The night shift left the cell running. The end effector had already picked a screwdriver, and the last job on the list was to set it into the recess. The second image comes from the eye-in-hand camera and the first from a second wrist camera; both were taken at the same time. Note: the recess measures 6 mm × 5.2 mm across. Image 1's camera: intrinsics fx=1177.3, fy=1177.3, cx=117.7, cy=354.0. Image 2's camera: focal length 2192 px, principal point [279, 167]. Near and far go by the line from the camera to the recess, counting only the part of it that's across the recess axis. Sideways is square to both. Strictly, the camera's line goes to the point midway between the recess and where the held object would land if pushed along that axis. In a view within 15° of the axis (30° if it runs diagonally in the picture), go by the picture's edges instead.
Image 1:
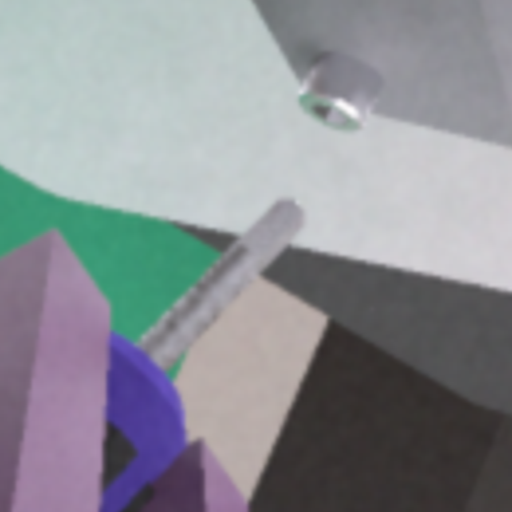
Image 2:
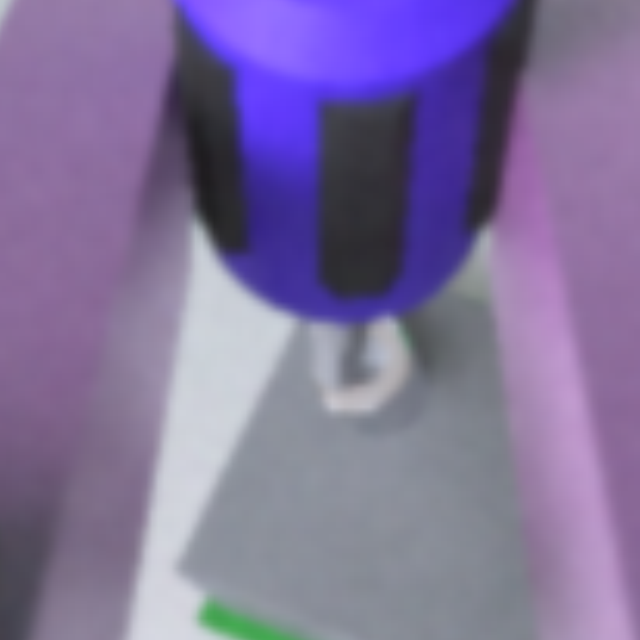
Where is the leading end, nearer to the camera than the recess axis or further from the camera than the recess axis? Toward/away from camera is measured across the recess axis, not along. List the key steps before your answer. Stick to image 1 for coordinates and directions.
Image 1: leading end at [293, 210], recess at [329, 114]
Image 2: leading end at [338, 366], recess at [360, 361]
Let g be the gap along the axis, d the offset away from image 1's camera, and s the offset to the right in image 1
s ≈ 1.3 mm
In image 1 it looks 13.1 mm out along the axis: 0.93 g + 0.36 d = 13.1
In image 2 it looks 0.9 mm out along the axis: 0.52 g + 0.85 d + 0.03 s = 0.9
Solving: g = 17.9 mm, d = -10.0 mm
Answer: nearer
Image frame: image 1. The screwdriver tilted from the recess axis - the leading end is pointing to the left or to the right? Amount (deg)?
16° right
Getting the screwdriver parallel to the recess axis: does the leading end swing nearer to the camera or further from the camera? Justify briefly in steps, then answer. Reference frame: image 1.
If it were straight, the screwdriver would be seen about 74° from end-on
It's seen about 60° from end-on
Its back end leans 74 - 60 = 14° nearer to the camera, so its leading end points further from the camera
Answer: nearer
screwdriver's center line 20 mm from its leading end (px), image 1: [197, 310]
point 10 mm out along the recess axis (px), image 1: [299, 175]
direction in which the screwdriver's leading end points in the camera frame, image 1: [0.66, -0.68, 0.33]
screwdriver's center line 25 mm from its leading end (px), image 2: [341, 246]
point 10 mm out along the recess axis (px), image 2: [322, 319]
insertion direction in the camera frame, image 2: [0.38, 0.46, 0.80]
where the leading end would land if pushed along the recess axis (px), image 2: [405, 438]
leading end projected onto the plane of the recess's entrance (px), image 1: [350, 94]
